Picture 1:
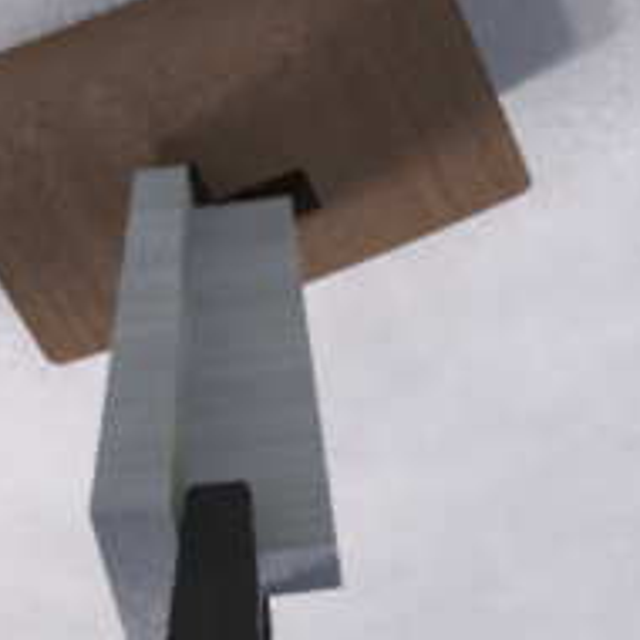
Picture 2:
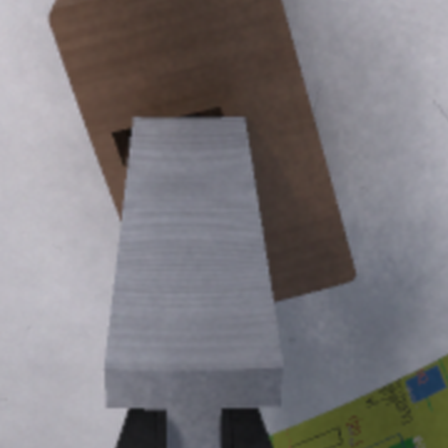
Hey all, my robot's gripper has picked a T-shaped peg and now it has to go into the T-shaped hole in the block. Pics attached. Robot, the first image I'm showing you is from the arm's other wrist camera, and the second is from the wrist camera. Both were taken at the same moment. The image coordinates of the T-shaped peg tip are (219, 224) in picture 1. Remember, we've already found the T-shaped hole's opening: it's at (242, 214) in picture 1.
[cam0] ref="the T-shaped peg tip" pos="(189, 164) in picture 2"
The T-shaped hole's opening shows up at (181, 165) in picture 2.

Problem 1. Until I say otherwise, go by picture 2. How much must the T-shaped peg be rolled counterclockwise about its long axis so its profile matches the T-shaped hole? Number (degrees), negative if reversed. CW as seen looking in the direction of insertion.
16
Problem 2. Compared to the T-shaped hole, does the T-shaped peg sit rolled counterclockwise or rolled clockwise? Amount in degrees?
16° clockwise
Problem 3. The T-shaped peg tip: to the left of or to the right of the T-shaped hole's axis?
right
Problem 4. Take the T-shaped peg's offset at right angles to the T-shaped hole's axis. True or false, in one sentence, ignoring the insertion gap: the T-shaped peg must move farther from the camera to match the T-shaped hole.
True, it must move farther from the camera.
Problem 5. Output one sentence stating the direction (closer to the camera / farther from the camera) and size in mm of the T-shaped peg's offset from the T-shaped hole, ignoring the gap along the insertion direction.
The T-shaped peg is 4.2 mm closer to the camera.
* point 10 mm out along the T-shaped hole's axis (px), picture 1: (243, 239)
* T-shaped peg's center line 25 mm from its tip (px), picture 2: (189, 215)
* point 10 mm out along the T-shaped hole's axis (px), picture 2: (181, 184)
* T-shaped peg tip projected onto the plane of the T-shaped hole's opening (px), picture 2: (188, 152)
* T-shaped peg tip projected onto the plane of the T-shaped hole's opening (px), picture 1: (219, 208)
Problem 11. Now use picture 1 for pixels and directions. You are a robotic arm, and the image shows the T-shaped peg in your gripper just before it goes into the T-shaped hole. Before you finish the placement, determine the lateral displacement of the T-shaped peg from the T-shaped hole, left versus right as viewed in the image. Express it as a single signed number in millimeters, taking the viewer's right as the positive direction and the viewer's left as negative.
-4.4 mm
